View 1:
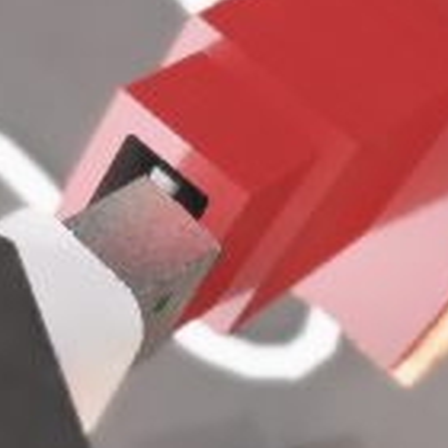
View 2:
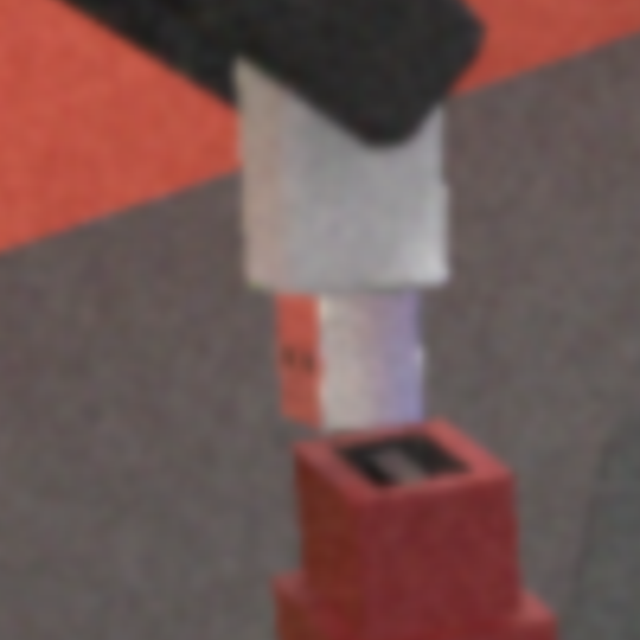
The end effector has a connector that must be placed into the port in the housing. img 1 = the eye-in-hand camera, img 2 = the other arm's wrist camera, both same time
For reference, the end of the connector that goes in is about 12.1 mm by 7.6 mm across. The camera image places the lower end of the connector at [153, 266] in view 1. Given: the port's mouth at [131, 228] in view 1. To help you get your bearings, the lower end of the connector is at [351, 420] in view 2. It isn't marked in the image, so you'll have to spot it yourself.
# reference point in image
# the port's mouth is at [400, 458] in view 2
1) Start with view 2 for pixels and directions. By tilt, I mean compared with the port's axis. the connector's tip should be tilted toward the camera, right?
no

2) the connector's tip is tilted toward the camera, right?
yes

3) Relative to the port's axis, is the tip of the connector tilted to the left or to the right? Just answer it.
Left

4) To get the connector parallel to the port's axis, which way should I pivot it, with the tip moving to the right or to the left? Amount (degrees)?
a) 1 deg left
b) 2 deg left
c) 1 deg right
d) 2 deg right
d

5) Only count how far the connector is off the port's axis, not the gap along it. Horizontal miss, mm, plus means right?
-3 mm

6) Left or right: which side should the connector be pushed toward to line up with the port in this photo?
right

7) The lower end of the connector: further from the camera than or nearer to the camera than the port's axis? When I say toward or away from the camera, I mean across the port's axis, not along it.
Nearer

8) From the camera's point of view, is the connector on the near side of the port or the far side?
The near side.
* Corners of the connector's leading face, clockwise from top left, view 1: [147, 171], [225, 244], [158, 354], [88, 285]
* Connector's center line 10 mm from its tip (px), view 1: [60, 321]
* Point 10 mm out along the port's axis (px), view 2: [391, 334]
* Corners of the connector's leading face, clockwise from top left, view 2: [280, 416], [376, 408], [425, 425], [324, 434]
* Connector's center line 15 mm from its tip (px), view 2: [343, 224]
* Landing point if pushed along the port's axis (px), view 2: [355, 473]
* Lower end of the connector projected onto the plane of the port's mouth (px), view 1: [183, 247]

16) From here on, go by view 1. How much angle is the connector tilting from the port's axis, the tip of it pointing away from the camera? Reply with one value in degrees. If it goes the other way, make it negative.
-9

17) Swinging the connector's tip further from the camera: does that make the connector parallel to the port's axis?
Yes
